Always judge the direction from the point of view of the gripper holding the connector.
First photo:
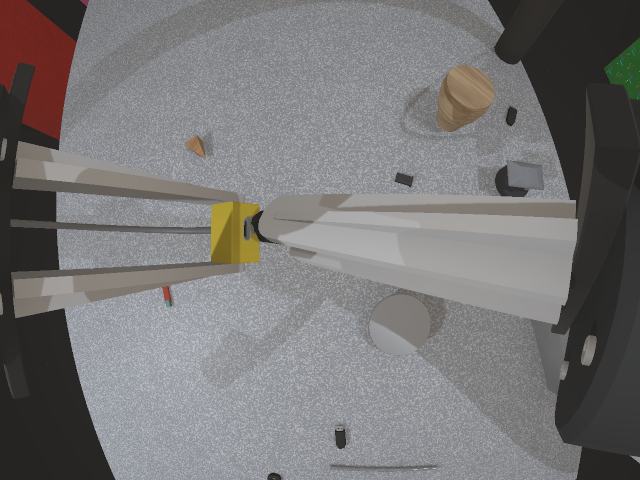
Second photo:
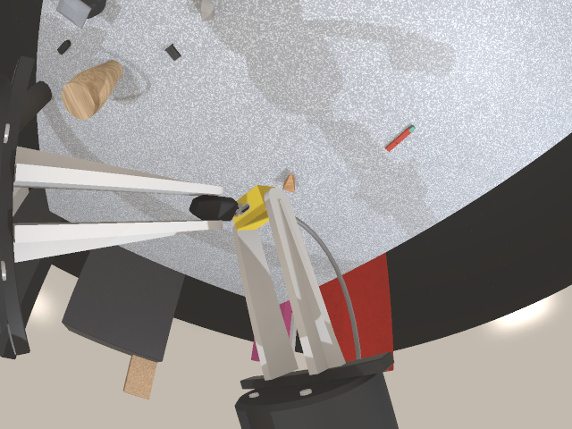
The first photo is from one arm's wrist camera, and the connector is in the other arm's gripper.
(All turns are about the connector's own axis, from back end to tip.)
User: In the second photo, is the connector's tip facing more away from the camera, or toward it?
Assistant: Away
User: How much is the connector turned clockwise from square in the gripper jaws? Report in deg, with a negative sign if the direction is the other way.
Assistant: 31
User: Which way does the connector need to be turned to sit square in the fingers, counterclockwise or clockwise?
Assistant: Counterclockwise
